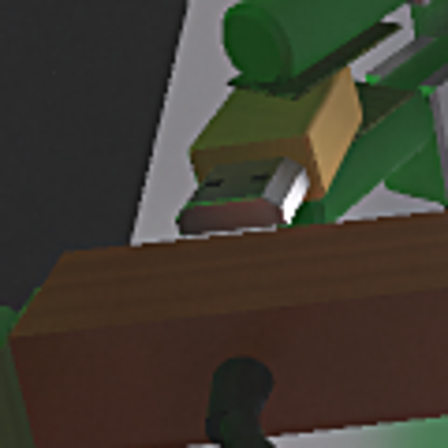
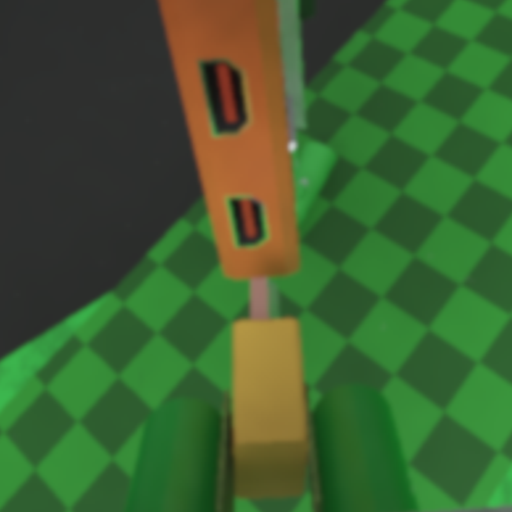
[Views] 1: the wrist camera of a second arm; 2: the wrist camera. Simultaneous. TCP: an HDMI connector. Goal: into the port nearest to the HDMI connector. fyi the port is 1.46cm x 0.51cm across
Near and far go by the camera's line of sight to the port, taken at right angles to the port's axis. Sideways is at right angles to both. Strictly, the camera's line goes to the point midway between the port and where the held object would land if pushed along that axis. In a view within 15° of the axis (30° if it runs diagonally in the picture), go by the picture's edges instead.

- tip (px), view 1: (228, 216)
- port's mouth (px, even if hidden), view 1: (276, 279)
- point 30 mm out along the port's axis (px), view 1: (319, 144)
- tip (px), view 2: (263, 302)
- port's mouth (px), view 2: (248, 222)
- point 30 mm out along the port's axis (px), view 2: (250, 393)
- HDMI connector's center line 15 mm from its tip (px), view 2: (266, 382)
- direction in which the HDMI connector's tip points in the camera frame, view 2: [-0.07, -0.64, 0.76]
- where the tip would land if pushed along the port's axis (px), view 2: (262, 246)
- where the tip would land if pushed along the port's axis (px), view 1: (203, 274)

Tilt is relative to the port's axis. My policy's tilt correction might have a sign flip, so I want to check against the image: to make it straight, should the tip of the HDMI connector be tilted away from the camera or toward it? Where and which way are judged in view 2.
The tip should be tilted toward the camera.

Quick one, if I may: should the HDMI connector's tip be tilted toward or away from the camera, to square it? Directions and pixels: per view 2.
Toward

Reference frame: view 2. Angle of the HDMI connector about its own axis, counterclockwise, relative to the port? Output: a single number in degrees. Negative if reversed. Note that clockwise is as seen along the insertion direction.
-6

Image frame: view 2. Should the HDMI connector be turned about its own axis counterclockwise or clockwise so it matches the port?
counterclockwise

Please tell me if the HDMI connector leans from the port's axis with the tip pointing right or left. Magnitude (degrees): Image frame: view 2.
1° left

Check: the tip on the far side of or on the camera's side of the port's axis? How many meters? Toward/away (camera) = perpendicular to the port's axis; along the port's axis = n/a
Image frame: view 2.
0.0077 m to the far side

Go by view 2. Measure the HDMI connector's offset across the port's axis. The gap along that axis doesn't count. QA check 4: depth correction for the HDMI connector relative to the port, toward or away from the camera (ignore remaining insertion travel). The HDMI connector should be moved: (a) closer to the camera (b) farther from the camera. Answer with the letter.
a
